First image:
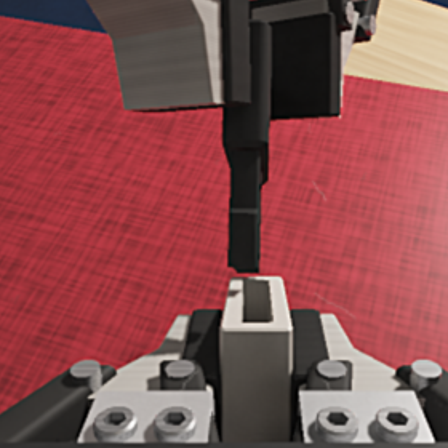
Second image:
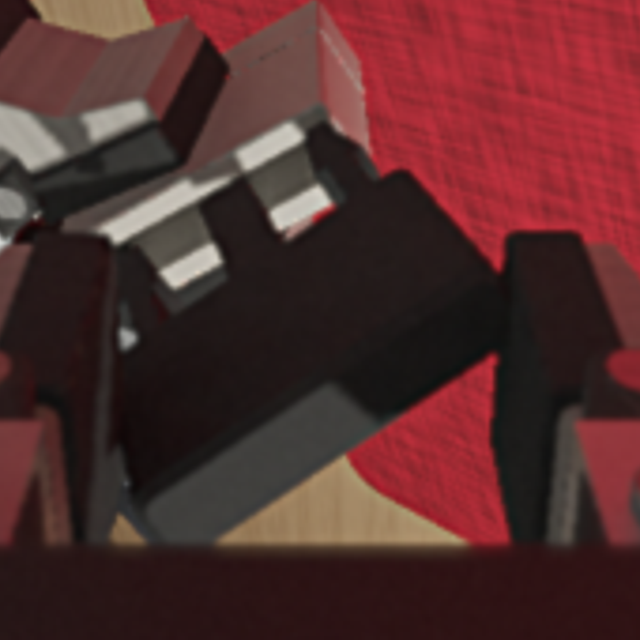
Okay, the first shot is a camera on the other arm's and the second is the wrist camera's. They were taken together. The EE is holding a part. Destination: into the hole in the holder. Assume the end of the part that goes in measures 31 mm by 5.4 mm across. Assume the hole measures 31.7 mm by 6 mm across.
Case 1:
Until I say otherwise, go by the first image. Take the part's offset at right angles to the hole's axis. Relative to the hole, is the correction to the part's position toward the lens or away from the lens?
Toward the lens

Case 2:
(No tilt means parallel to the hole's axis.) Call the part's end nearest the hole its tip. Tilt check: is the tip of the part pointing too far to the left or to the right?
left

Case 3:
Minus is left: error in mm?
-2.1 mm

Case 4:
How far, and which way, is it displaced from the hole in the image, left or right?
2.1 mm left

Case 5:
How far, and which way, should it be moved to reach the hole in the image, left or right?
2.1 mm right

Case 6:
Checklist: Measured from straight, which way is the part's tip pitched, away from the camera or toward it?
The tip is pitched 15° toward the camera.

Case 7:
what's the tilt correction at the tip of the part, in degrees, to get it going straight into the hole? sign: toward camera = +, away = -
-15°
